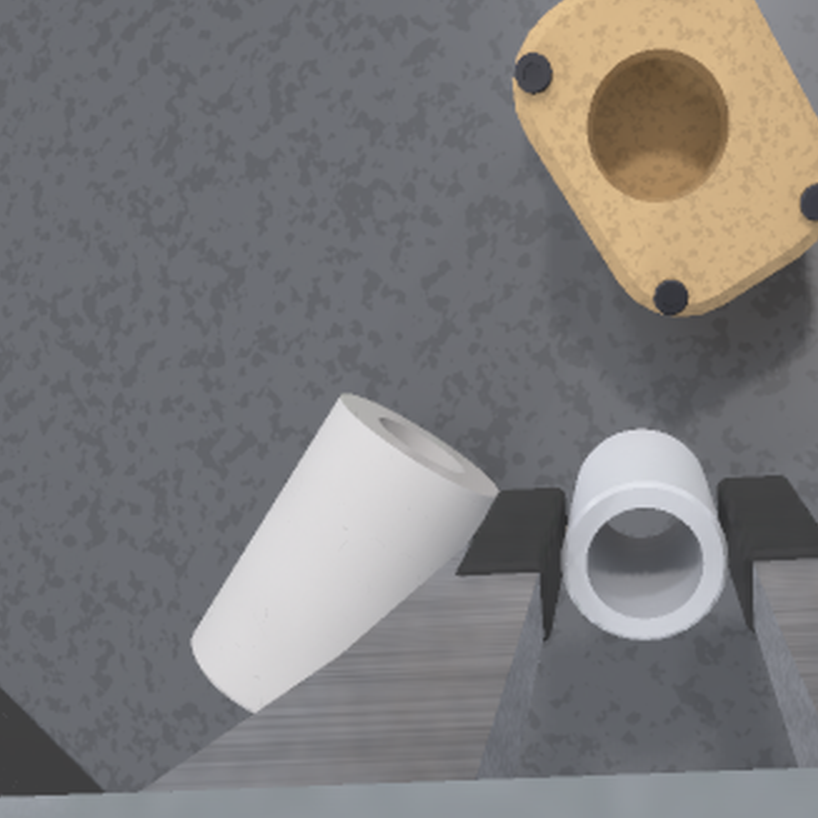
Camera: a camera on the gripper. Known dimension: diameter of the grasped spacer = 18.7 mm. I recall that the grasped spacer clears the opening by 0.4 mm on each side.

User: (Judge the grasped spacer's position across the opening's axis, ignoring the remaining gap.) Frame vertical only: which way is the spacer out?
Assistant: Toward the bottom
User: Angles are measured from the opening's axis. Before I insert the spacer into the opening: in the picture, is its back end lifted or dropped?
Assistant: Lifted
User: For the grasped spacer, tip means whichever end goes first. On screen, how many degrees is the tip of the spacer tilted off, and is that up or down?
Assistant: 5°, down
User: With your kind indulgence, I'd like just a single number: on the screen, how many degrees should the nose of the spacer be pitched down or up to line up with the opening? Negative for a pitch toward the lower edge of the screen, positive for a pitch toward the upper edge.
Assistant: +5°
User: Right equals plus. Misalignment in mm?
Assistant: -1 mm
